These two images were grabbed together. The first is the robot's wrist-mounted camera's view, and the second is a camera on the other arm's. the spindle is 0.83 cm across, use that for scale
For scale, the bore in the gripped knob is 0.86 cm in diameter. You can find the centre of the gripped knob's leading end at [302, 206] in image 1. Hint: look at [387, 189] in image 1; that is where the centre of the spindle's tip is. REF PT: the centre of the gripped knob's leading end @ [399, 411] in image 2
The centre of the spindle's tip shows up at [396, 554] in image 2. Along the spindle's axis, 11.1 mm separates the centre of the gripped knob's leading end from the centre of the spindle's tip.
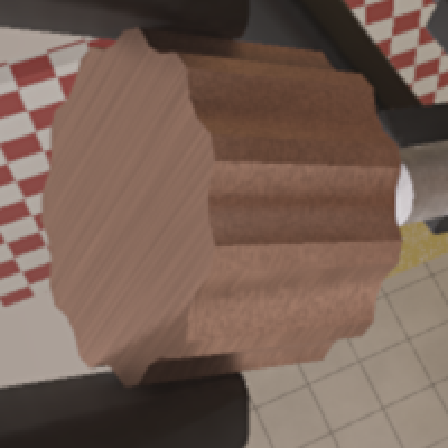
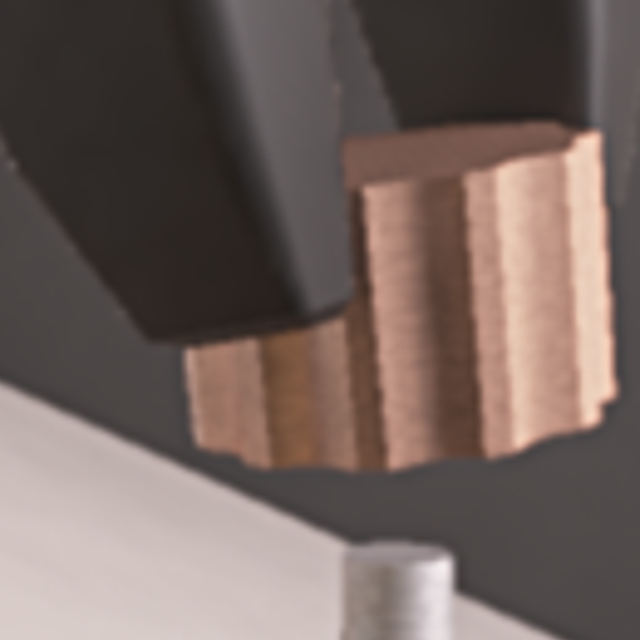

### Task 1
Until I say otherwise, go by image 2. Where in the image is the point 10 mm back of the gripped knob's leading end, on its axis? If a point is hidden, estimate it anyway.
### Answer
[387, 282]
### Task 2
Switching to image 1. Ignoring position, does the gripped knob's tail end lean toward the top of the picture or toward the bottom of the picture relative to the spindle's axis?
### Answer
Up
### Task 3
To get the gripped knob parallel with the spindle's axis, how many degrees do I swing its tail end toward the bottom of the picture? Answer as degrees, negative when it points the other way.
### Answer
9
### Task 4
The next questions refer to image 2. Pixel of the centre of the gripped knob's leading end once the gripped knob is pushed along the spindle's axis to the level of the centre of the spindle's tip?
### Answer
[397, 554]
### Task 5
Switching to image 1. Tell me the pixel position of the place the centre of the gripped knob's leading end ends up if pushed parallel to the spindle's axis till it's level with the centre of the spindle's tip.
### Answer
[386, 189]
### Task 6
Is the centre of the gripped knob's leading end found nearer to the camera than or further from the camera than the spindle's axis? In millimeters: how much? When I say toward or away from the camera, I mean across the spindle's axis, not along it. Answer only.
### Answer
0.1 mm further
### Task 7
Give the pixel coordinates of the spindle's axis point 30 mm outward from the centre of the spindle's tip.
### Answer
[126, 241]
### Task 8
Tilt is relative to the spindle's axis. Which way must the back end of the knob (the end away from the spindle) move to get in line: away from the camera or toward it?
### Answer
Away from the camera
